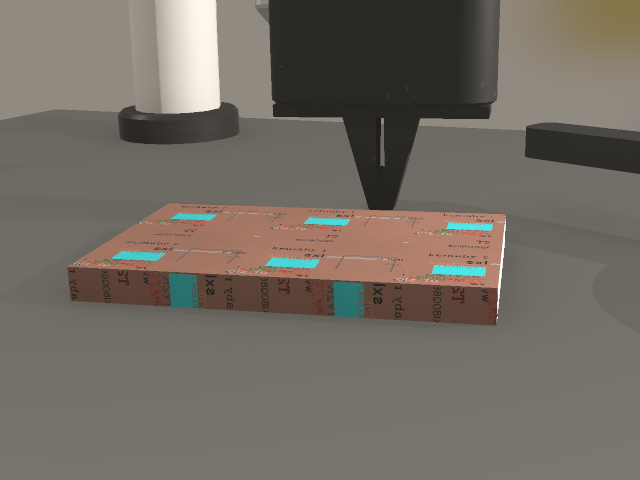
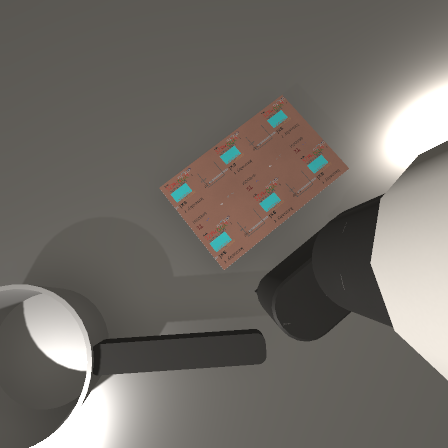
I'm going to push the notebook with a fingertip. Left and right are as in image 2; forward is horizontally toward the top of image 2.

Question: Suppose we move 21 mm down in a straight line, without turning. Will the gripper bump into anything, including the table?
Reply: Yes
